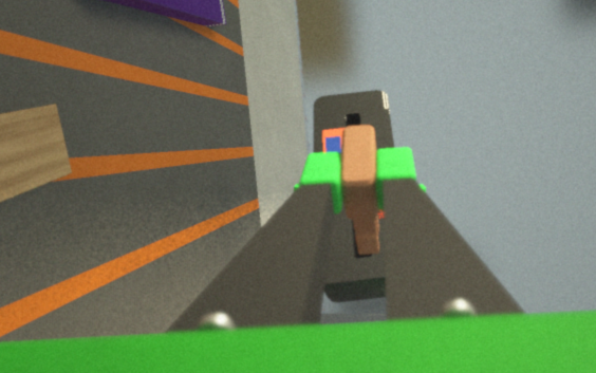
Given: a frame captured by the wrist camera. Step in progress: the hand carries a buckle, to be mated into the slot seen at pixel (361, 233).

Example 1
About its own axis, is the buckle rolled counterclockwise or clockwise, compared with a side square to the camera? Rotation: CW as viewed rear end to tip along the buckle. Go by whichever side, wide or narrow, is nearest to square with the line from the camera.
Clockwise

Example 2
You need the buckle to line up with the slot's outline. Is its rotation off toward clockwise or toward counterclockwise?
It's off toward clockwise.

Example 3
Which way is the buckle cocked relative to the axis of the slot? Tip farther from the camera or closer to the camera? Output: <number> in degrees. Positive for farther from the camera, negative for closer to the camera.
-12

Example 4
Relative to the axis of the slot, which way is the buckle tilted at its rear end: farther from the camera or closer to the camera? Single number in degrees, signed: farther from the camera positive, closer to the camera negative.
12

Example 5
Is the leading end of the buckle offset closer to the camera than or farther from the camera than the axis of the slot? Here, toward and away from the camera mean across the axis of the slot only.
Closer

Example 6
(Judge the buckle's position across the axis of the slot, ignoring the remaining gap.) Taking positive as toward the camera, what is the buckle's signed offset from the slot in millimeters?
+13 mm

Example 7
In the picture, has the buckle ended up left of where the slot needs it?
No

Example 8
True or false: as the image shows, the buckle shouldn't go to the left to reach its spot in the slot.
False
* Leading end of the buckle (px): (368, 230)
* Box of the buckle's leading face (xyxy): [358, 208, 379, 254]
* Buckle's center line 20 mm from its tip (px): (363, 193)
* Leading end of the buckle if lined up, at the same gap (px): (353, 199)
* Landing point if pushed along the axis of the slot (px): (374, 261)
